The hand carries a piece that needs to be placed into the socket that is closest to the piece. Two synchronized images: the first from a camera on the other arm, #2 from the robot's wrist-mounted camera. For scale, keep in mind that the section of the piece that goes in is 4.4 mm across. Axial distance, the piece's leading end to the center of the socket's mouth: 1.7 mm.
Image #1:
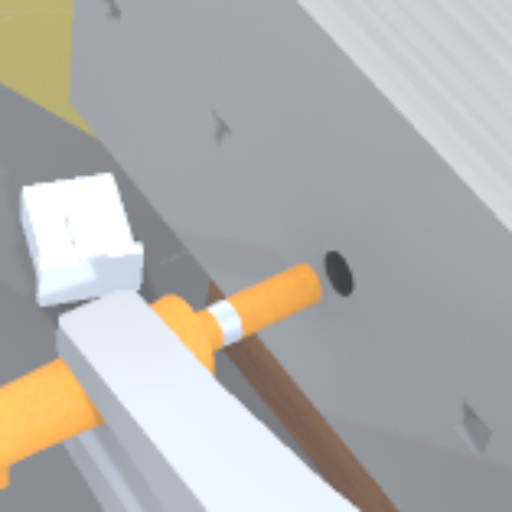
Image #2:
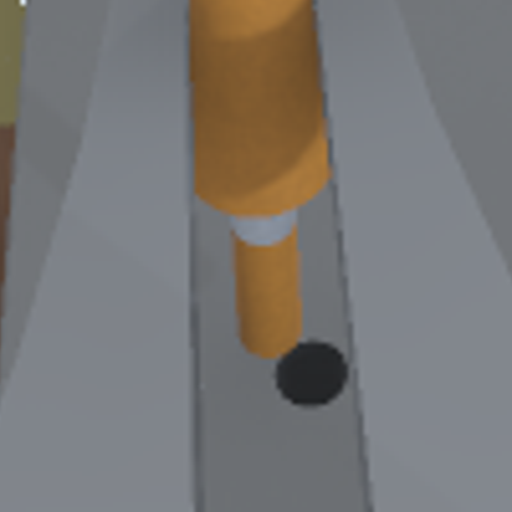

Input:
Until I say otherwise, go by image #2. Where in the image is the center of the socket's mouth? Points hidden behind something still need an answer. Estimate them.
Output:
(311, 373)
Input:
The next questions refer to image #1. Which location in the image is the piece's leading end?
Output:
(309, 282)
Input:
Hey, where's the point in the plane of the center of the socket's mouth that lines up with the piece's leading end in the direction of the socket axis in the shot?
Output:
(323, 276)
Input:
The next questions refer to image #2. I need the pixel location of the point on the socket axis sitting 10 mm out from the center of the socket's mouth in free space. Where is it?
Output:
(304, 257)
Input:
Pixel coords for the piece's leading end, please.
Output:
(270, 330)
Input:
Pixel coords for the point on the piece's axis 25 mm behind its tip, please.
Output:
(252, 36)
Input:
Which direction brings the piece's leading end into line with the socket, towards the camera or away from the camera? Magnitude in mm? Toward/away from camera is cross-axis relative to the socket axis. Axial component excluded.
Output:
Towards, 2.1 mm
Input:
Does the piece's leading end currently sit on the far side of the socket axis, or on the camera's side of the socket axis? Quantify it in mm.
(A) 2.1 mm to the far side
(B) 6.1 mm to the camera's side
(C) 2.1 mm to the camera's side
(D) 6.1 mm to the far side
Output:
A
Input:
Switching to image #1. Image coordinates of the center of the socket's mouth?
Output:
(338, 273)
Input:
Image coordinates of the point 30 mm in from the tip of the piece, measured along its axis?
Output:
(63, 399)
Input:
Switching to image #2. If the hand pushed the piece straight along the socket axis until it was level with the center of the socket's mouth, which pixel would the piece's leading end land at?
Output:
(271, 350)
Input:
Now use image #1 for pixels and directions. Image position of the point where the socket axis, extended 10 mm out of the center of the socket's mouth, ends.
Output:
(257, 311)
